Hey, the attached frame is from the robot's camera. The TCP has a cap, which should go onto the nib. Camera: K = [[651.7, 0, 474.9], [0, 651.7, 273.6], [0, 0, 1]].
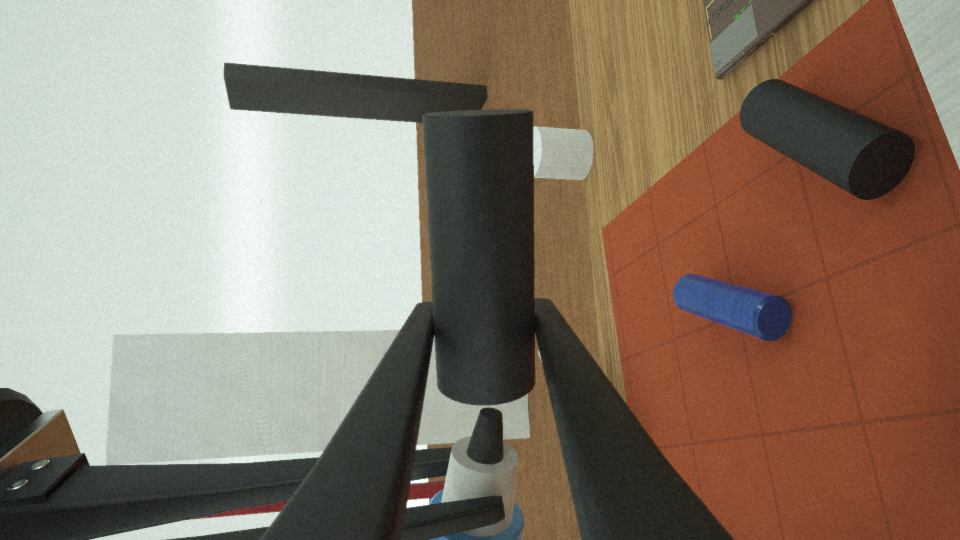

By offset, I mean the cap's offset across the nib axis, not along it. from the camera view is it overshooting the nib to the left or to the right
to the left
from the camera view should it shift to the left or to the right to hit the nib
to the right
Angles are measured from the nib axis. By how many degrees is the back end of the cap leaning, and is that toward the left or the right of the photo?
9°, toward the left.
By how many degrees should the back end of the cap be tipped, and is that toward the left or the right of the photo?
9°, toward the right.
